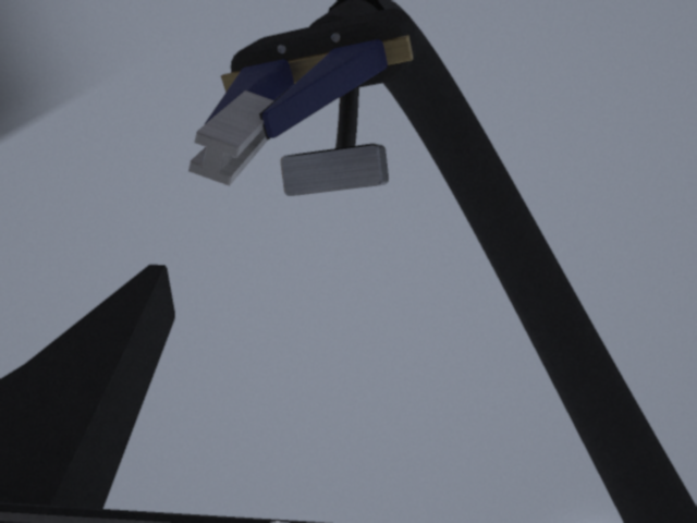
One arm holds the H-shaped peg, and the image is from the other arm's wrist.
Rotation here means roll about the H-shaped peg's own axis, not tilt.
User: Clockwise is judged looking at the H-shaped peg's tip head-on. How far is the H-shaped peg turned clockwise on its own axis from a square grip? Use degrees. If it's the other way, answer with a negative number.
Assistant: 31
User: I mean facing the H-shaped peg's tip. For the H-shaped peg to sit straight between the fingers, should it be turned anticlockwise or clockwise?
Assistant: anticlockwise
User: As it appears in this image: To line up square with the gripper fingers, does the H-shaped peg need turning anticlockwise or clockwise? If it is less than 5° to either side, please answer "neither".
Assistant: anticlockwise
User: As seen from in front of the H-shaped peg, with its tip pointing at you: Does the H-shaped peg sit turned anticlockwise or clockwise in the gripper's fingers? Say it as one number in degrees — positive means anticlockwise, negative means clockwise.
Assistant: -31
